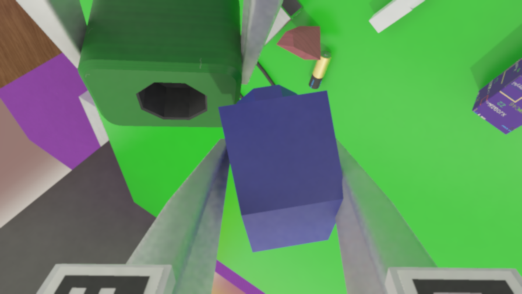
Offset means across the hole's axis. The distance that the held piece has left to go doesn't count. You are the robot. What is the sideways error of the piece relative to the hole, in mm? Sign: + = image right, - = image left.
+30.8 mm
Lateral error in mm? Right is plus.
30.8 mm
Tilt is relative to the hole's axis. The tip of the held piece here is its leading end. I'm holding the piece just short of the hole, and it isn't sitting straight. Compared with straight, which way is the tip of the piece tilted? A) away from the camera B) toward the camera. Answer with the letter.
A
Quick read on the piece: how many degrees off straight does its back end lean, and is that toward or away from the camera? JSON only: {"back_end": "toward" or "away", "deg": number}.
{"back_end": "toward", "deg": 5}
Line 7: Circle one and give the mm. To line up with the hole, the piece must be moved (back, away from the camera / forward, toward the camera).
Back, away from the camera, 4.8 mm
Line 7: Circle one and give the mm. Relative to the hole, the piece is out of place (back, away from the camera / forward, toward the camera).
Forward, toward the camera, 4.8 mm
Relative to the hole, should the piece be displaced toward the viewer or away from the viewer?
Away from the viewer
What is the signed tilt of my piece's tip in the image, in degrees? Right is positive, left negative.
-5°
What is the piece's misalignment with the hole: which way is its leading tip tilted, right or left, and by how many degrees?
Left, 5 degrees
